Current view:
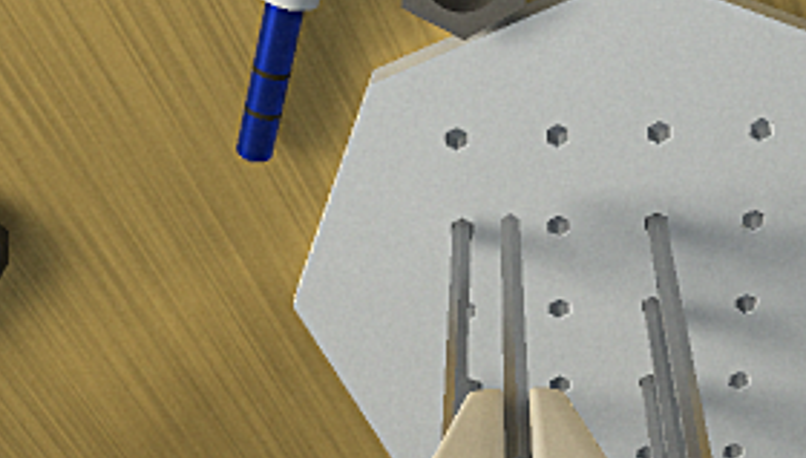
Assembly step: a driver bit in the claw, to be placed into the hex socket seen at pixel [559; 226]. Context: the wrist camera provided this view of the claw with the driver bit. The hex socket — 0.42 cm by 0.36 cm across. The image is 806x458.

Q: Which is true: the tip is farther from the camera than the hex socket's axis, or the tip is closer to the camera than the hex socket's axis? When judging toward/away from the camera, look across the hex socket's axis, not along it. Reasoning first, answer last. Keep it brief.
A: Tip at [510, 223], hex socket at [559, 226]
Gap along the axis ≈ 8.7 mm
Pushed straight in, it lands at [509, 197]
Its miss has a component of 31.0 px closer to the camera
Scale that way ≈ 4.94 px/mm
Offset = 31.0 / 4.94 = 6.3 mm
Final answer: closer
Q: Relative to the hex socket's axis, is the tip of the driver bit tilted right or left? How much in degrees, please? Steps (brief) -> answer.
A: Tip at [510, 223]
50 mm back along its center line: [515, 363]
If it were straight, that would be at [512, 408]
The difference has a component of 4.9 px right
At about 7.27 px/mm, that's 4.9 / 7.27 = 0.7 mm
Its back end leans asin(0.7 / 50) = 1° that way, so its tip points left
Final answer: left, 1°
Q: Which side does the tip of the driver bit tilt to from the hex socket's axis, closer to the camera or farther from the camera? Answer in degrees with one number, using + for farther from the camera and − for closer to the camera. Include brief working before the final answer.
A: If it were straight, the driver bit would be seen about 31° from end-on
It's seen about 22° from end-on
Its back end leans 31 - 22 = 9° closer to the camera, so its tip points farther from the camera
Final answer: 9
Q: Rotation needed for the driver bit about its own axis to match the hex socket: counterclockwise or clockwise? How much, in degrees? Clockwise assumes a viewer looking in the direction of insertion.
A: Hard to tell from this view: somewhere between 31° clockwise and 7° counterclockwise. I'd look again from closer, or from another side.
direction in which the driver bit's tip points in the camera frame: [0.00, -0.45, 0.89]
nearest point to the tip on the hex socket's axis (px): [560, 252]
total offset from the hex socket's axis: 10.5 mm
